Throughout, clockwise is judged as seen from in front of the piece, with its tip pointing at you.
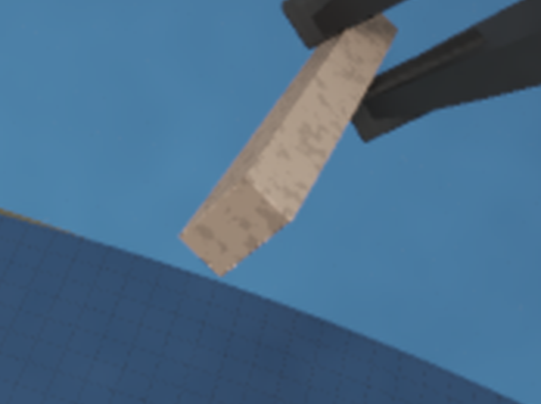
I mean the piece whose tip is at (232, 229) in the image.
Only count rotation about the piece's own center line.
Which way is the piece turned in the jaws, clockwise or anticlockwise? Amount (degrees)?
18° anticlockwise
